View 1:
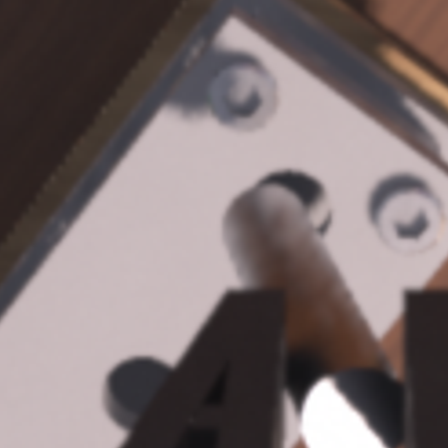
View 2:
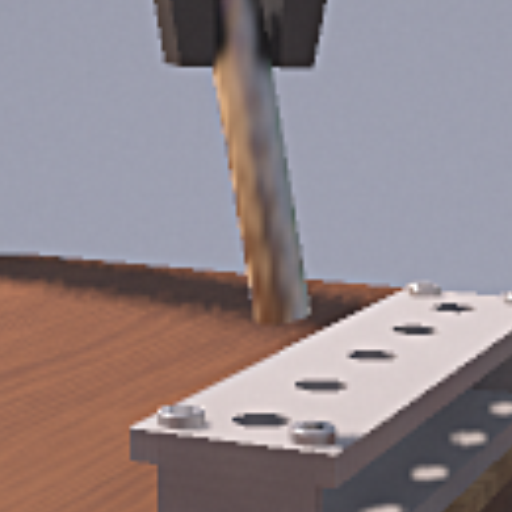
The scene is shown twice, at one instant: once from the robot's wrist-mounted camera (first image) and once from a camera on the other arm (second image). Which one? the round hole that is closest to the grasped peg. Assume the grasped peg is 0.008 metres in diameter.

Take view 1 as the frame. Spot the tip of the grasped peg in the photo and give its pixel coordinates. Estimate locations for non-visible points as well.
x=264, y=227
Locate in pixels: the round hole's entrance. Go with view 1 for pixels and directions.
x=288, y=211
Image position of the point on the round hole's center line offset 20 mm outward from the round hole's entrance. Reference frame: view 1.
x=283, y=282
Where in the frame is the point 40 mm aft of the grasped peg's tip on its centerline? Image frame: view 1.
x=346, y=393
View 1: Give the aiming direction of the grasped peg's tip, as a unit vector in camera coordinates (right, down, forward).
[-0.19, -0.28, 0.94]
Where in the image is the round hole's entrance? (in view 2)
x=262, y=420
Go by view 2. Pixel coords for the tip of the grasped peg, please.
x=282, y=316
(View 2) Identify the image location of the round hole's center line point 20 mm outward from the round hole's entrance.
x=264, y=284
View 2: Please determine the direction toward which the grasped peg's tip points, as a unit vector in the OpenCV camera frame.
[0.16, 0.92, 0.35]
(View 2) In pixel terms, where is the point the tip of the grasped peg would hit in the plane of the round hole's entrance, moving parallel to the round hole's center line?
x=280, y=426
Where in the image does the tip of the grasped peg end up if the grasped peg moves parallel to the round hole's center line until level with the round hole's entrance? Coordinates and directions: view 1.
x=270, y=174
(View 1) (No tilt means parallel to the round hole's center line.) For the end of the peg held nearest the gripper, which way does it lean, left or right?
right
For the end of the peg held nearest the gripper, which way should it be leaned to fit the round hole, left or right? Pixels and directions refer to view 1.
left
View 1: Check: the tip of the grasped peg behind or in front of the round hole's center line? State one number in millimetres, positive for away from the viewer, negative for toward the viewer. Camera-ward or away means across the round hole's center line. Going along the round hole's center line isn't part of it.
-3.7
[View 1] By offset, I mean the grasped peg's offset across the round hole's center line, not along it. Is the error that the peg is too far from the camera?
No
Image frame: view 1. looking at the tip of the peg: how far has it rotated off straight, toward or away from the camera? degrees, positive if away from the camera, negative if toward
+2°
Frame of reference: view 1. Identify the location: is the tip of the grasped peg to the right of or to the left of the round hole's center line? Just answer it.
Left
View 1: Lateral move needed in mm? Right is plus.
2.1 mm
